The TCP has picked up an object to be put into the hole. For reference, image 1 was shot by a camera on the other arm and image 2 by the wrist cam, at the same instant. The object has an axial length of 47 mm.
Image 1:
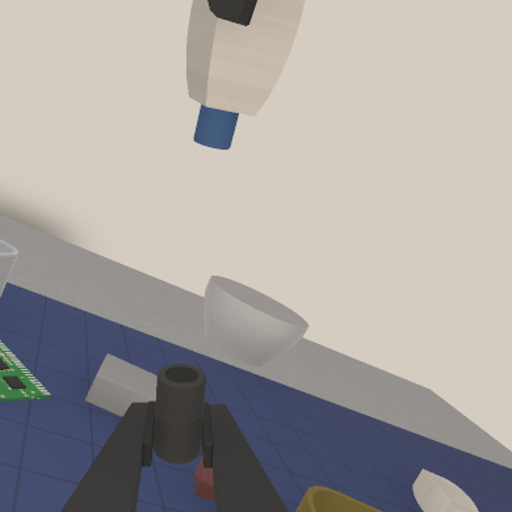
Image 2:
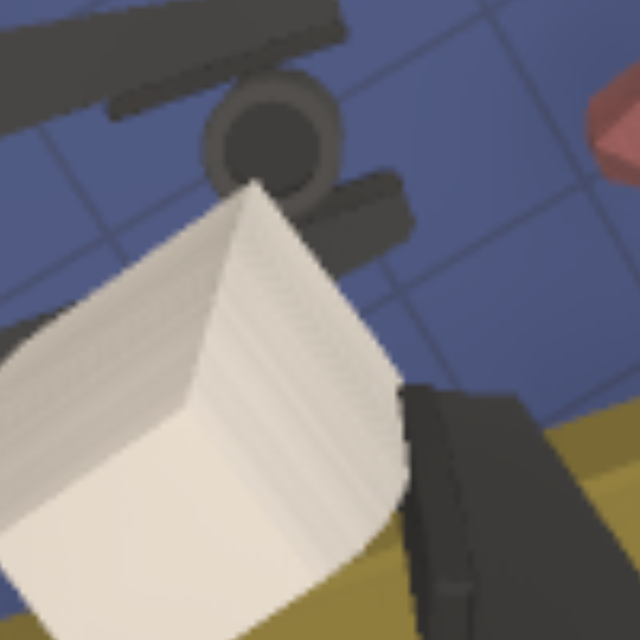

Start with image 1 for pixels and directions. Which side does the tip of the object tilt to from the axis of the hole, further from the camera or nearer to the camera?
further
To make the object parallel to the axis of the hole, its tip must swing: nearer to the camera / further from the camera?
nearer
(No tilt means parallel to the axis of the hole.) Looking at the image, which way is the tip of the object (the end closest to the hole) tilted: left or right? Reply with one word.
left
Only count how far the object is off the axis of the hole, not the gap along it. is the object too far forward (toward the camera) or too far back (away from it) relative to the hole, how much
too far forward, 1 mm
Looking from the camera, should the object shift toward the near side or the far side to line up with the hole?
Far side
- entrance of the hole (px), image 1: (181, 374)
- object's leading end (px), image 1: (211, 144)
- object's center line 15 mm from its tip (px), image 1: (227, 76)
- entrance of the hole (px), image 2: (271, 150)
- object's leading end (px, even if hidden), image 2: (239, 273)
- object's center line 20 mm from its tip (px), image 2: (208, 374)
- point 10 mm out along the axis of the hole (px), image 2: (268, 159)
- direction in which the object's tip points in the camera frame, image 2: [0.11, -0.11, 0.99]
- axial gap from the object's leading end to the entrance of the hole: 60 mm
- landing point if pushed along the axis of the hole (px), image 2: (268, 188)
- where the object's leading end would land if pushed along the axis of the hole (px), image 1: (193, 377)
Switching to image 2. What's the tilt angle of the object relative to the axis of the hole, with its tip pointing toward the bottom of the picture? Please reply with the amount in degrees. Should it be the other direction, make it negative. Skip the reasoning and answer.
-11
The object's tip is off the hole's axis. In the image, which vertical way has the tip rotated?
Up
